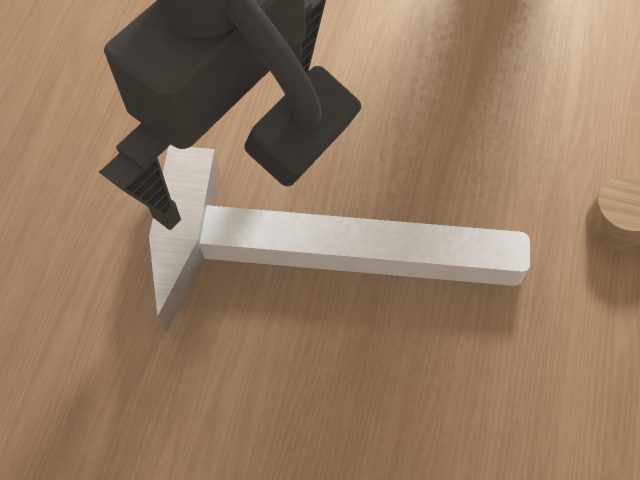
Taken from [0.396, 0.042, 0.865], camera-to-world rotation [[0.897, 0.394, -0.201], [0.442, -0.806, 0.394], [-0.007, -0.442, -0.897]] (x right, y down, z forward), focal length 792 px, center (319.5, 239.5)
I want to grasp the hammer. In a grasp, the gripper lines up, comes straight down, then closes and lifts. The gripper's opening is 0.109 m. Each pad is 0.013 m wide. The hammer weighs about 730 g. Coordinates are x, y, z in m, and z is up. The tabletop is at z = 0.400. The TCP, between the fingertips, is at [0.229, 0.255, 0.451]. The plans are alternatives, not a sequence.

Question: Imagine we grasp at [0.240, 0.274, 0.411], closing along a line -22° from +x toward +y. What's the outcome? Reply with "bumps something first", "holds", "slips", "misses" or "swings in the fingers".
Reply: bumps something first

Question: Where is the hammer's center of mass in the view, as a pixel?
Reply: [201, 224]

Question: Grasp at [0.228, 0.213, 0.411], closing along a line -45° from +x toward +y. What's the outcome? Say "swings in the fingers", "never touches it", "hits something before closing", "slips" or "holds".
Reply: hits something before closing
